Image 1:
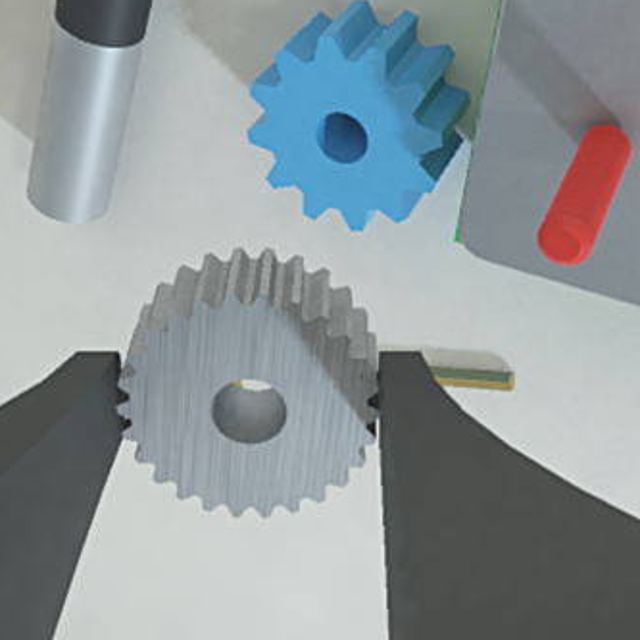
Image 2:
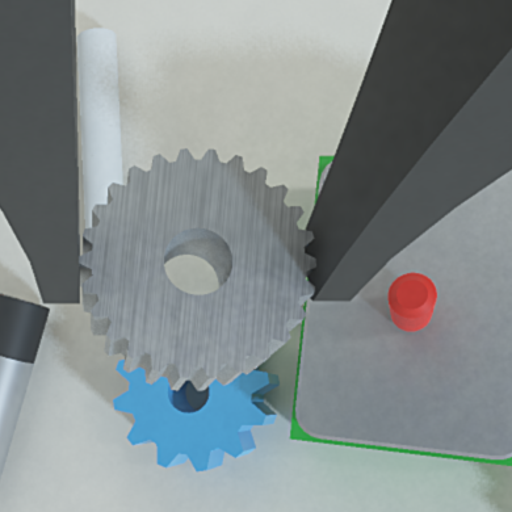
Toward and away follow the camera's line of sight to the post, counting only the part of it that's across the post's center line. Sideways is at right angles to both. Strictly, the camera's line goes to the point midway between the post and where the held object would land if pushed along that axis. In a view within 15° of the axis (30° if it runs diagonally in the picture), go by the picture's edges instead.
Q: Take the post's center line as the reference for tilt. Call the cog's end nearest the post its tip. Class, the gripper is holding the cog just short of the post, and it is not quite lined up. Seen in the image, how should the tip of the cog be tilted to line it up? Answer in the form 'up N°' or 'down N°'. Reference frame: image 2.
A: up 7°

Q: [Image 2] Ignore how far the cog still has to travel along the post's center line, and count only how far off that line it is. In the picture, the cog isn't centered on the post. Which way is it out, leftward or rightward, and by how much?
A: Leftward, 35 mm

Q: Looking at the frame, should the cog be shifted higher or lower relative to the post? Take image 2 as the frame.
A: Higher

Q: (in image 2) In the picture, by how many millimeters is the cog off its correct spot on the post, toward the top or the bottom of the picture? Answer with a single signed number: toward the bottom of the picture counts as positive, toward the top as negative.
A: +2 mm

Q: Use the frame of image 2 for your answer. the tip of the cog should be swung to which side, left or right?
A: right
